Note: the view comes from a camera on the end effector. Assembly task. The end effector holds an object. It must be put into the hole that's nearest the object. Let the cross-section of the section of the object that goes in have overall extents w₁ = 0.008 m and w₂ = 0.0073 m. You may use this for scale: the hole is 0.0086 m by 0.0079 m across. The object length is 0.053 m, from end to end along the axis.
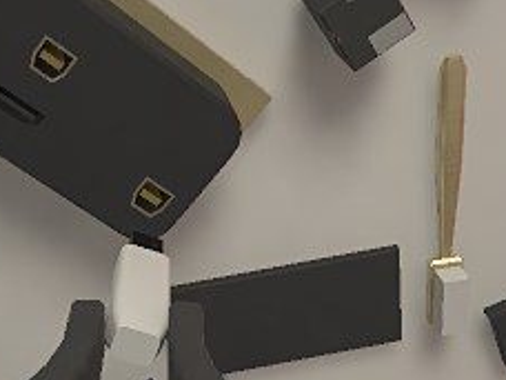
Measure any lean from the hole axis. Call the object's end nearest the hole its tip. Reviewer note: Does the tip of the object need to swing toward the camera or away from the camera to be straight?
The tip needs to swing 7° toward the camera.

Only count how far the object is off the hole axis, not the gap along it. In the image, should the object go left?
No

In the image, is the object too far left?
Yes

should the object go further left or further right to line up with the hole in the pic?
further right

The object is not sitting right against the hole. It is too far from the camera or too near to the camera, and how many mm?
Too near to the camera, by 1.8 mm.

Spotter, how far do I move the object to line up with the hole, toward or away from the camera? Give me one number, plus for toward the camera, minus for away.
-1.8 mm

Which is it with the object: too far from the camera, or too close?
Too close to the camera, 1.8 mm.

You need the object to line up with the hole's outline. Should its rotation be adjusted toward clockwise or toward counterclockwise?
It should be adjusted toward clockwise.

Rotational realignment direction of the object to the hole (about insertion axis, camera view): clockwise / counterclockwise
clockwise

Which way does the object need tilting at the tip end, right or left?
Left

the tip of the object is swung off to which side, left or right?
right
